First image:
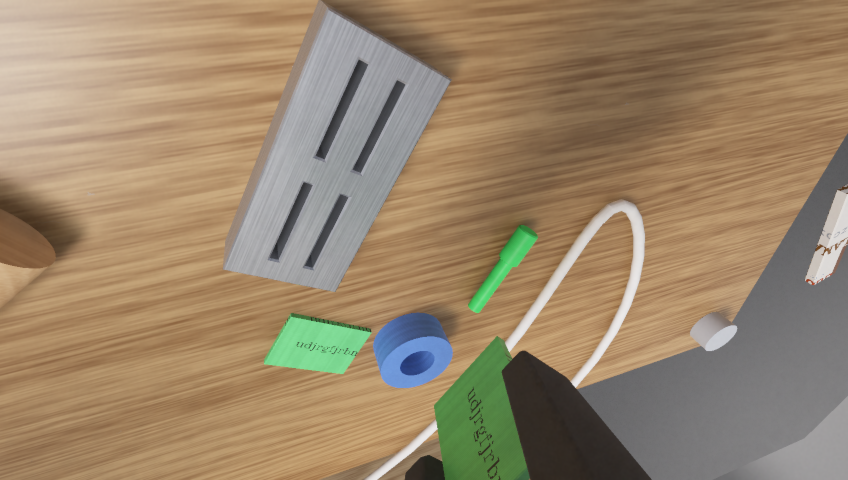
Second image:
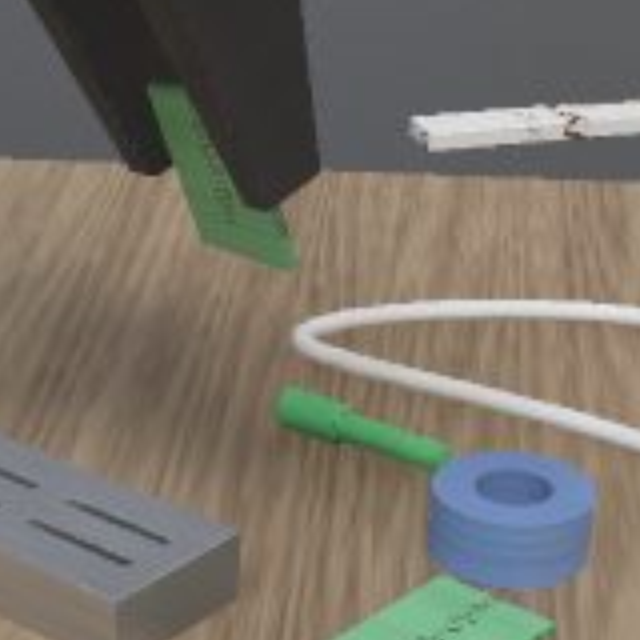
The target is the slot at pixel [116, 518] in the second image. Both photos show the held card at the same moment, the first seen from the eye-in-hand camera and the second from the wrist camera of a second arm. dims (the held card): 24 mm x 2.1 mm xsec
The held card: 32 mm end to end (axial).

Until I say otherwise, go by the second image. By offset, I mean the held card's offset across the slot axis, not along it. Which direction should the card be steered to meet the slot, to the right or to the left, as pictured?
It should be steered to the left.

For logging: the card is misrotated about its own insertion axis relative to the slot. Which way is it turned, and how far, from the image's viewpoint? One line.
clockwise 10 degrees

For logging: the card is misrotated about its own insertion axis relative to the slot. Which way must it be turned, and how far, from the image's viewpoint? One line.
counterclockwise 10 degrees

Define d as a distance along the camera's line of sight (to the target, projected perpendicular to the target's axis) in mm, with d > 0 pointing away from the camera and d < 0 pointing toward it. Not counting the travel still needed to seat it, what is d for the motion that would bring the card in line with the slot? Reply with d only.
-21.8

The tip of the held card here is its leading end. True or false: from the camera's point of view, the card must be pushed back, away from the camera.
False

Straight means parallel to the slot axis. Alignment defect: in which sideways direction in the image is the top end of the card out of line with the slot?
Left

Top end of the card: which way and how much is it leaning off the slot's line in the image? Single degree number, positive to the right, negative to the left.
-18°

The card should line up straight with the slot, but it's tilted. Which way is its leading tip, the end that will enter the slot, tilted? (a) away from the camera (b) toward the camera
a

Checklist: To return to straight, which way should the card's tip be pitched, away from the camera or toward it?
The tip should be pitched 10° toward the camera.

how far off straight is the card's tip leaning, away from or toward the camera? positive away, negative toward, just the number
+10°
